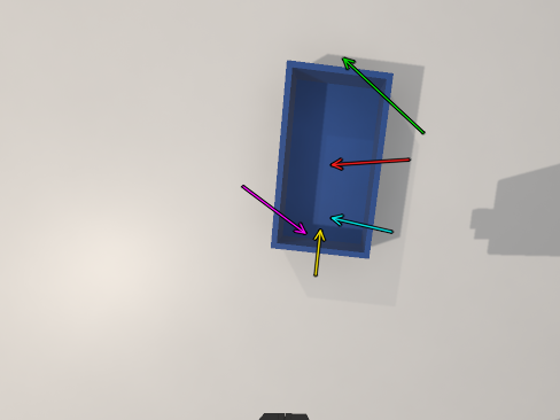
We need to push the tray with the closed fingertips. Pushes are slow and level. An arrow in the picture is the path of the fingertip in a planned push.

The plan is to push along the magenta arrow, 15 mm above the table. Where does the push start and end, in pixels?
From [243, 186] to [304, 232]

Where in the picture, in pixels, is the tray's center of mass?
[329, 164]

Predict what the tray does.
It slides, and turns counterclockwise by about 30° (seen from above).
